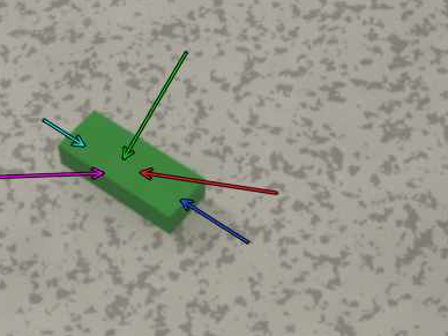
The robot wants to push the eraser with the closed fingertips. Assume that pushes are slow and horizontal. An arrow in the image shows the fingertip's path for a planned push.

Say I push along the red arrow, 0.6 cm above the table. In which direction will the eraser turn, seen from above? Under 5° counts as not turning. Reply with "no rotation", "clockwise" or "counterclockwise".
clockwise
